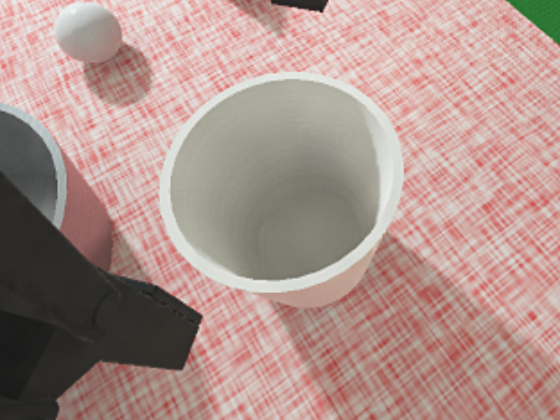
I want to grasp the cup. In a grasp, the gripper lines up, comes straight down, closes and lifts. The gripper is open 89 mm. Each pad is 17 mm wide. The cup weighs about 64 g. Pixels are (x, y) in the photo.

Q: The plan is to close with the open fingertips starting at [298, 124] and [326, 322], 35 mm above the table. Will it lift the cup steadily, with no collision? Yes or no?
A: Yes
